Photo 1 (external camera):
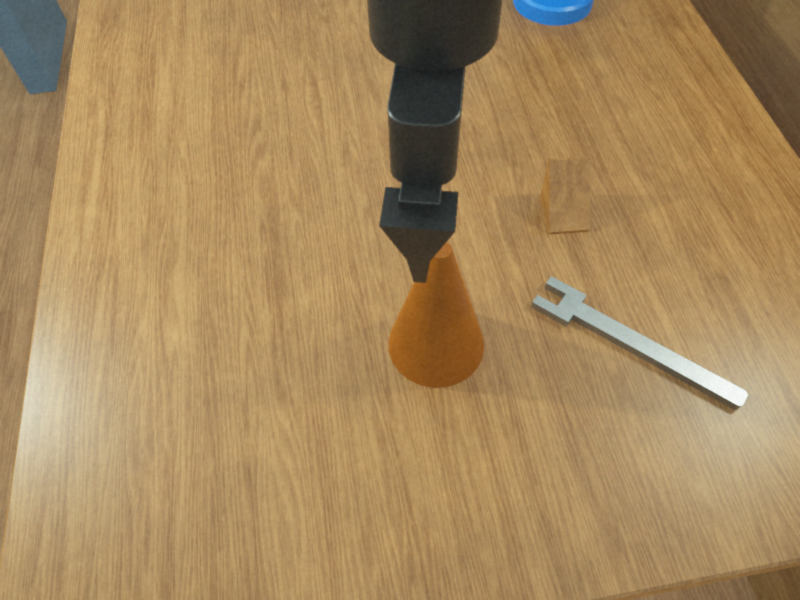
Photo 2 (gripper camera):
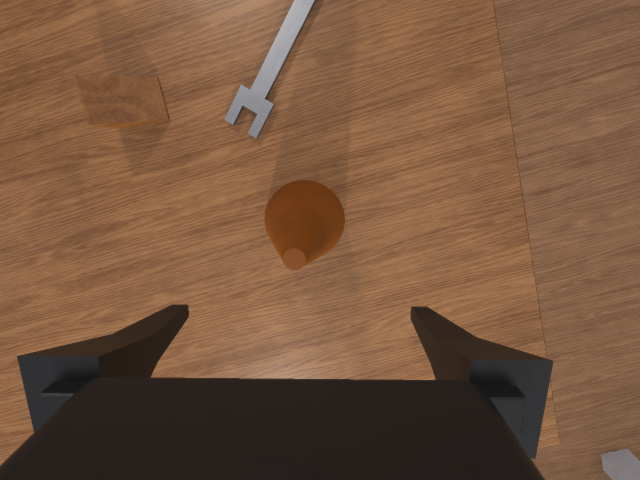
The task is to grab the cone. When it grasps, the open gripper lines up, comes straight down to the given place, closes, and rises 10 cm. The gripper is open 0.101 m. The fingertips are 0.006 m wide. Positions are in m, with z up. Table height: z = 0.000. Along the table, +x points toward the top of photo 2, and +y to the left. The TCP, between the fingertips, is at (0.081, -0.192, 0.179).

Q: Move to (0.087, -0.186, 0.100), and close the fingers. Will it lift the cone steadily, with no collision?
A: Yes.

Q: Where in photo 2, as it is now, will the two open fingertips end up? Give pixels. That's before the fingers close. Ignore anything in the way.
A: (221, 250) and (373, 251)
